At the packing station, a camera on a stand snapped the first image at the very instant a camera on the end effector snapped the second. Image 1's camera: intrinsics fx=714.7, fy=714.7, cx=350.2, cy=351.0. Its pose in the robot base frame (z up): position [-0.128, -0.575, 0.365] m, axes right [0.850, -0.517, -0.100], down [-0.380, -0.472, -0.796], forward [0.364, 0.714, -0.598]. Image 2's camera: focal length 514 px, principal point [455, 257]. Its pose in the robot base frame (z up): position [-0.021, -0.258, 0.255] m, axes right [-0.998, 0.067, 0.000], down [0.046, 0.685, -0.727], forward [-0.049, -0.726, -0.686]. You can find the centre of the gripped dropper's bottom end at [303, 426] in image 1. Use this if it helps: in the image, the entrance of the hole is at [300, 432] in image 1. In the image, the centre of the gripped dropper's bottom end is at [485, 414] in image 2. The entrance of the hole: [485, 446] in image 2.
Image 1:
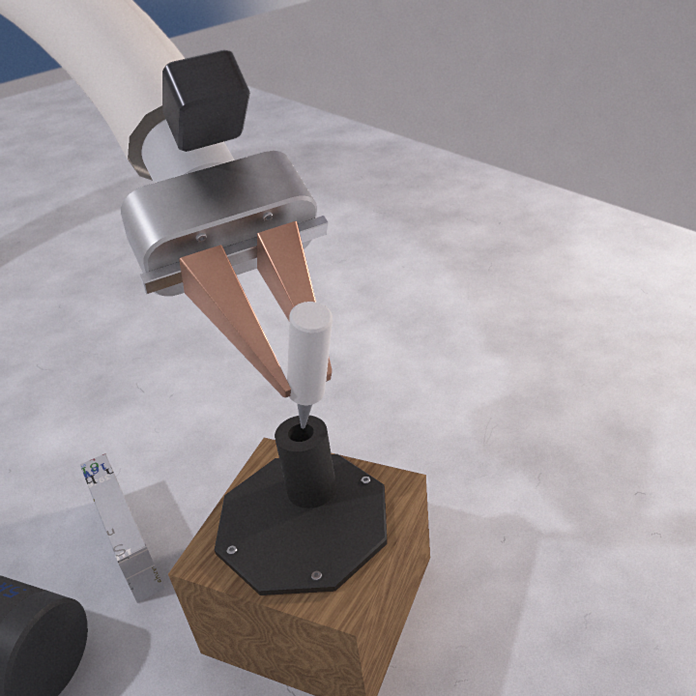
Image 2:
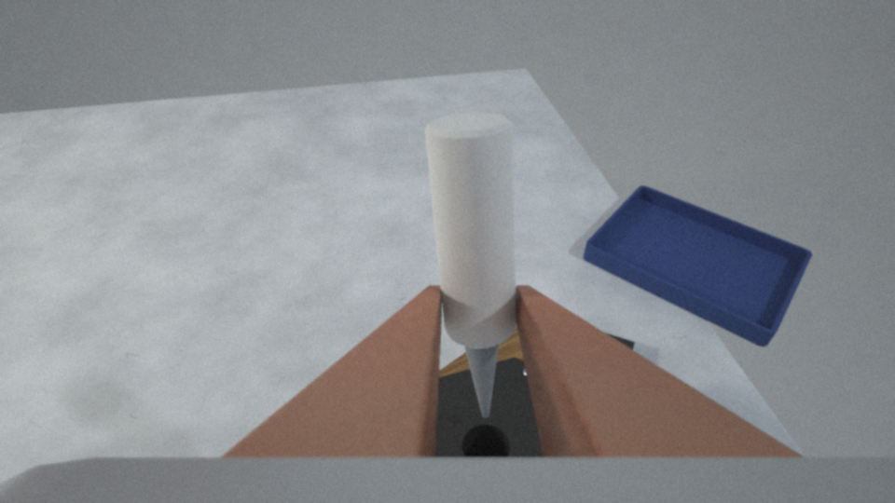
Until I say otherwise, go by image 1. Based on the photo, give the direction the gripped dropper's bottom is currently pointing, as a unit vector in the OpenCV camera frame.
[-0.09, 0.65, 0.75]

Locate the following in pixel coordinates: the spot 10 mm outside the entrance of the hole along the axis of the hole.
[298, 417]

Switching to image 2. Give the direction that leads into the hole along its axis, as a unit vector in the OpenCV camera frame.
[0.00, 0.73, 0.69]

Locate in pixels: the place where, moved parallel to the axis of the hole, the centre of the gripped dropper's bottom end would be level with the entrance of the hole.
[484, 429]

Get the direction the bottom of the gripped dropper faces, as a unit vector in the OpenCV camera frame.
[0.07, 0.88, 0.46]

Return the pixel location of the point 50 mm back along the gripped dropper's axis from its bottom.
[475, 251]

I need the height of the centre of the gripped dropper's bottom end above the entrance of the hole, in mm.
8 mm

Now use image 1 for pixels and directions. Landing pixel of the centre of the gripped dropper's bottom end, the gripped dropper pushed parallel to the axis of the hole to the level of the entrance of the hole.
[305, 438]

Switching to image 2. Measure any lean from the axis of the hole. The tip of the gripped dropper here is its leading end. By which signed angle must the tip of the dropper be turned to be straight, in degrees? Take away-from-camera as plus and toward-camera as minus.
+15°

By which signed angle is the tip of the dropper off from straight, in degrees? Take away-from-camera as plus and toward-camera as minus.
-15°

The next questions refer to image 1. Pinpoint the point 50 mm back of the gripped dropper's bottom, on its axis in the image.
[307, 361]

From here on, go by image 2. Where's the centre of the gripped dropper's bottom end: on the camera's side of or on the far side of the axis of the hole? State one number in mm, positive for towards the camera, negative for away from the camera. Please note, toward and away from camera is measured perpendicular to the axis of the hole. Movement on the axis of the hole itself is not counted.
-5

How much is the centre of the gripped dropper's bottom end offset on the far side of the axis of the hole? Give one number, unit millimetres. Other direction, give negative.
5

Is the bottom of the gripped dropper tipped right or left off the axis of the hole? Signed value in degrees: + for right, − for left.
6

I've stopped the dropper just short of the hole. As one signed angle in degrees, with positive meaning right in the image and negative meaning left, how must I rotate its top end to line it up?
6°

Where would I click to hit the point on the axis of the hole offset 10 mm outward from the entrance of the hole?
[487, 428]
